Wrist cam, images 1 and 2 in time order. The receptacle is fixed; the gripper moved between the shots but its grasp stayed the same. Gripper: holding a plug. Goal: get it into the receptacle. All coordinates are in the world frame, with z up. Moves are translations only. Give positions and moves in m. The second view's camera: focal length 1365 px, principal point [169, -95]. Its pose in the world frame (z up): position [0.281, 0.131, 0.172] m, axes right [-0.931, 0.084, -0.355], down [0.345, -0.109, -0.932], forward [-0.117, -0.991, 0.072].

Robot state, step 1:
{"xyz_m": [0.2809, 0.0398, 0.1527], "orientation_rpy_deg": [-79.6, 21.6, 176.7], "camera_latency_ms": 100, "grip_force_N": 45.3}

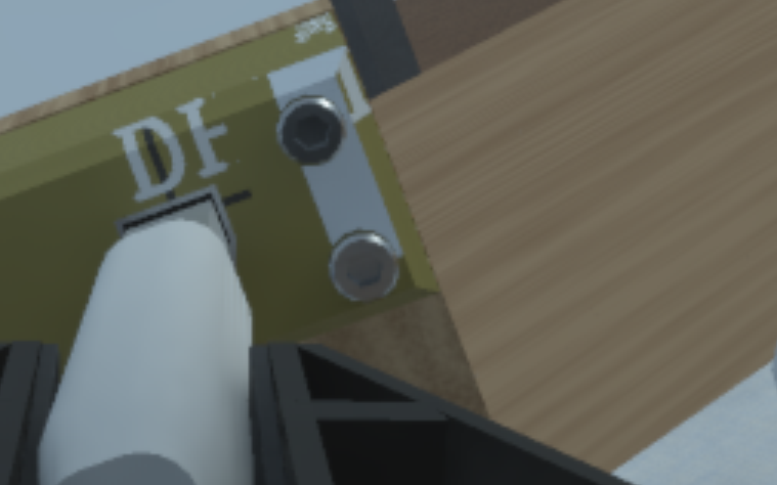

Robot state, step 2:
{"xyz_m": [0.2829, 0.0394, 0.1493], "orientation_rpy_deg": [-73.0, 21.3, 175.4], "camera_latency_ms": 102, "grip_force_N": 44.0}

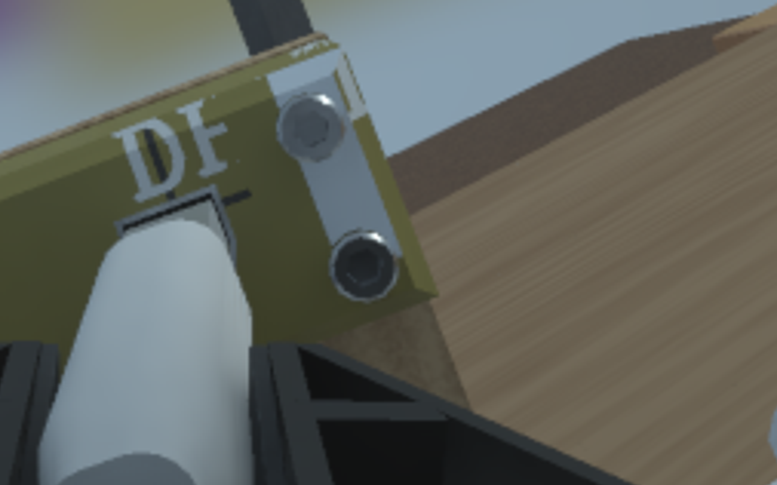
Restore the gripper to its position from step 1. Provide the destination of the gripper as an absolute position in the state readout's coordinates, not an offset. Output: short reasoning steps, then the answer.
Now at [0.2829, 0.0394, 0.1493]
Move by [-0.0020, 0.0004, 0.0034]
x: 0.2829 - 0.0020 = 0.2809
y: 0.0394 + 0.0004 = 0.0398
z: 0.1493 + 0.0034 = 0.1527
So: [0.2809, 0.0398, 0.1527]

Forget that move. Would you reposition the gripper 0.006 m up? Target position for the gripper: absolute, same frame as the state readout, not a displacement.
[0.2829, 0.0394, 0.1553]
